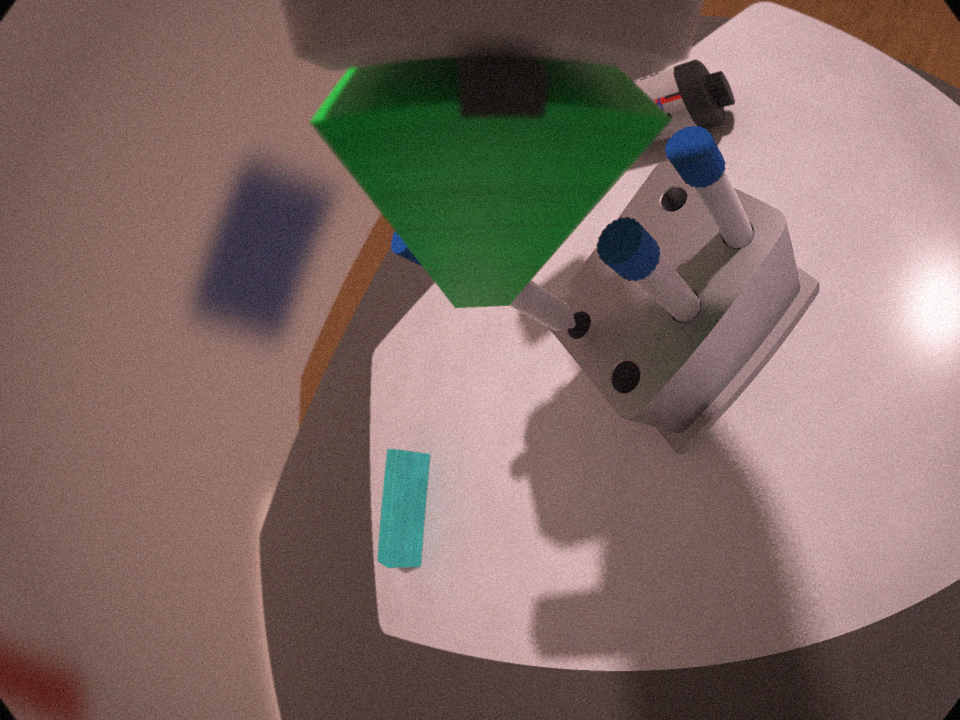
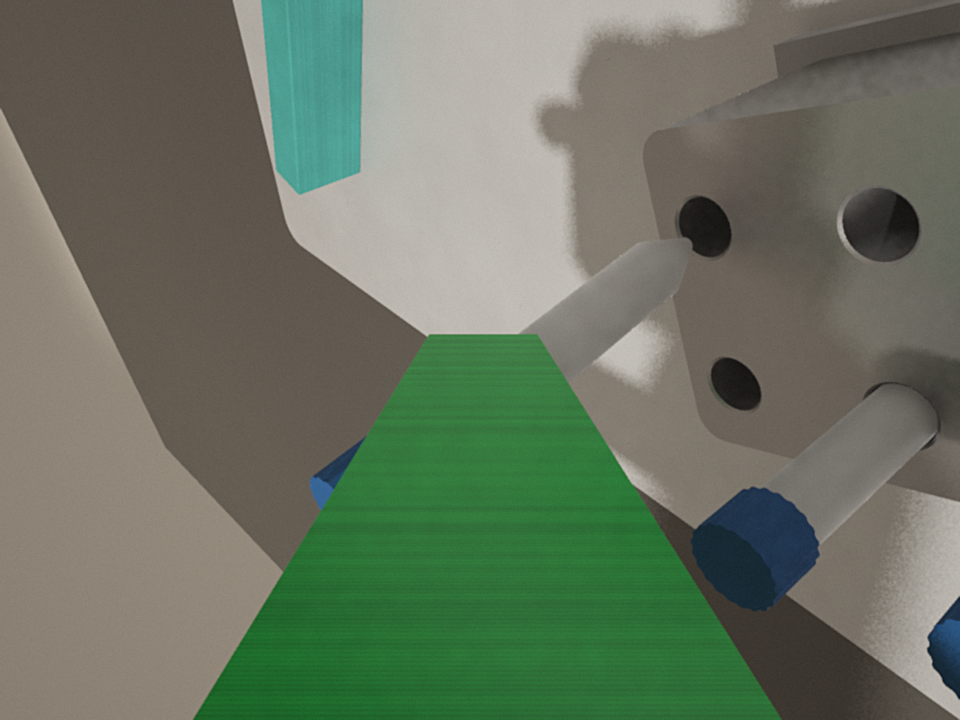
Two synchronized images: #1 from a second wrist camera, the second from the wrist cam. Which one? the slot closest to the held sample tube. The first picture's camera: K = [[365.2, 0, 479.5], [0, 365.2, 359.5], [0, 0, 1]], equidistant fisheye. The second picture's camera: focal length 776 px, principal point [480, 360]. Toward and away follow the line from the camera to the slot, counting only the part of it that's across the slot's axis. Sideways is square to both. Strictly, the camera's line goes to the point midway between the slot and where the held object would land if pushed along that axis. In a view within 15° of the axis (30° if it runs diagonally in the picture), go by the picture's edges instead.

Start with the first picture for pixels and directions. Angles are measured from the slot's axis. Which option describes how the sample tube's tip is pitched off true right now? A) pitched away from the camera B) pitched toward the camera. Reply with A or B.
A

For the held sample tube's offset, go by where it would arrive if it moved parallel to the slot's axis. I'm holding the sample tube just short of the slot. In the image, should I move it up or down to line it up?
up

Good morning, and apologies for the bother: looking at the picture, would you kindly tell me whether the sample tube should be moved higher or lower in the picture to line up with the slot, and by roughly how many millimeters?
Higher, by 1 mm

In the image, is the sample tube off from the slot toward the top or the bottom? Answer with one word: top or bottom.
bottom

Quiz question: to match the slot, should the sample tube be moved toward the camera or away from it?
Away from it

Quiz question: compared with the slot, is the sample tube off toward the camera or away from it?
Toward it

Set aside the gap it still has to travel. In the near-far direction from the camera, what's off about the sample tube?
It's too near the camera.
